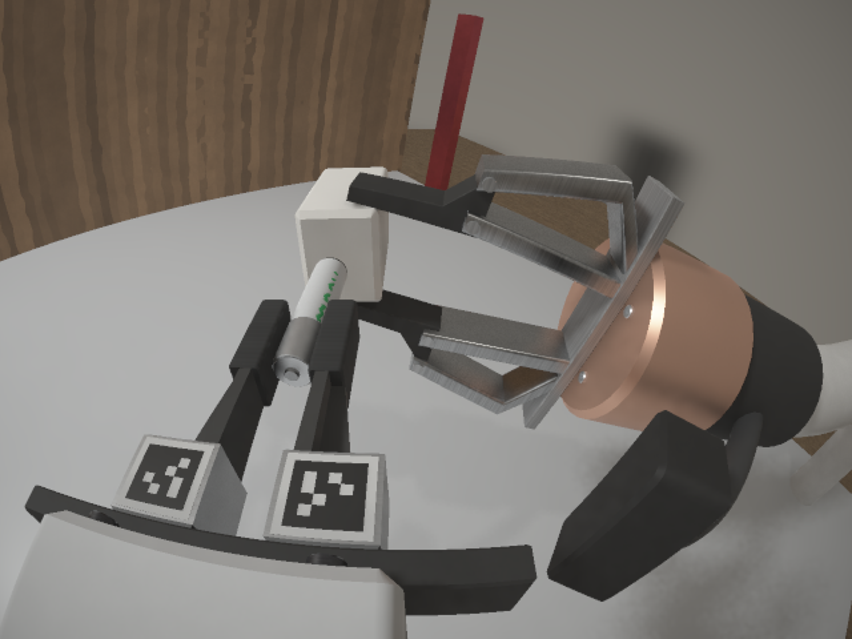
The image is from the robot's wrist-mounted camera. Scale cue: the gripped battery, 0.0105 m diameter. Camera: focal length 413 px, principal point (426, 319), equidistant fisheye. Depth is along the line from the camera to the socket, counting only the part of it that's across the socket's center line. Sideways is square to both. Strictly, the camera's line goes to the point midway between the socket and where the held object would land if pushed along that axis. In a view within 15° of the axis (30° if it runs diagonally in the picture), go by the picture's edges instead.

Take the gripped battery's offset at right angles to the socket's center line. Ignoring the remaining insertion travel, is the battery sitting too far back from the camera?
No.
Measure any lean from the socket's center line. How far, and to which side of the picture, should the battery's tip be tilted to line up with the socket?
2° to the left
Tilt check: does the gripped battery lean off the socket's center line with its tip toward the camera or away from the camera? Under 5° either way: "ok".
ok
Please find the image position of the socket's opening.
(331, 271)
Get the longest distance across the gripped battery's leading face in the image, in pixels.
32 px
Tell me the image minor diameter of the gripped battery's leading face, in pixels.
27 px
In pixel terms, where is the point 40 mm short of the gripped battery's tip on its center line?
(296, 360)
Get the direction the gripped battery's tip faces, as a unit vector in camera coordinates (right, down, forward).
[0.02, -0.61, 0.79]
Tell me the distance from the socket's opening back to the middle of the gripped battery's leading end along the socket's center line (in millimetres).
11.6 mm
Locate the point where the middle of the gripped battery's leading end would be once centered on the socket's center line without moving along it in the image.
(325, 290)
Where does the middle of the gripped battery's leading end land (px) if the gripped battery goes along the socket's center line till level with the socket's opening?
(337, 254)
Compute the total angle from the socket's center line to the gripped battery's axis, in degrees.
2°
